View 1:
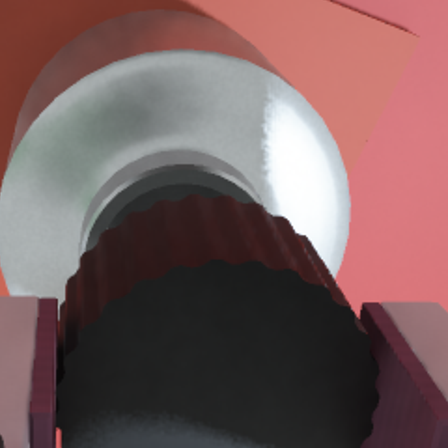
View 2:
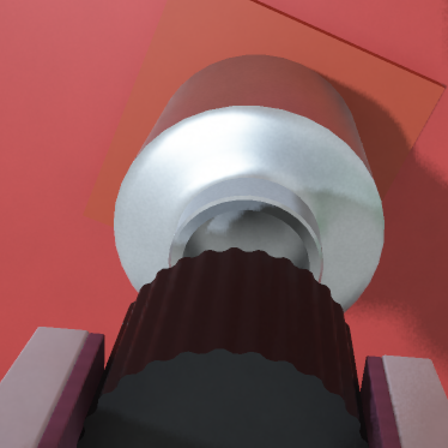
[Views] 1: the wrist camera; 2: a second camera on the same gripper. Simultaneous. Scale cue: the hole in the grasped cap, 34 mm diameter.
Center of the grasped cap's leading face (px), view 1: (195, 327)
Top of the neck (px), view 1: (178, 263)
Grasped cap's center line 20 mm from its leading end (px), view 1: (212, 397)
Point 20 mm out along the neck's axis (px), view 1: (191, 313)
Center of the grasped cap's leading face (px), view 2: (236, 349)
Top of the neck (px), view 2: (245, 267)
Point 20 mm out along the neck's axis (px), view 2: (239, 331)
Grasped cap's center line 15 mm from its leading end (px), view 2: (228, 421)
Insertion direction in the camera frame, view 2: [0.00, -0.29, 0.96]
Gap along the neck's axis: 25 mm
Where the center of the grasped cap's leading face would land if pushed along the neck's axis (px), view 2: (245, 266)
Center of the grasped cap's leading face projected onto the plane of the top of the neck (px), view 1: (179, 264)
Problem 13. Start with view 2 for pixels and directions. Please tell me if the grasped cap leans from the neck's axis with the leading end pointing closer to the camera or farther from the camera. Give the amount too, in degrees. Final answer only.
0°
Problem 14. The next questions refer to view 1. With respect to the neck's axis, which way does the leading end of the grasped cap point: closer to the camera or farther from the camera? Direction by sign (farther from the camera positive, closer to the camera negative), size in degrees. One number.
0
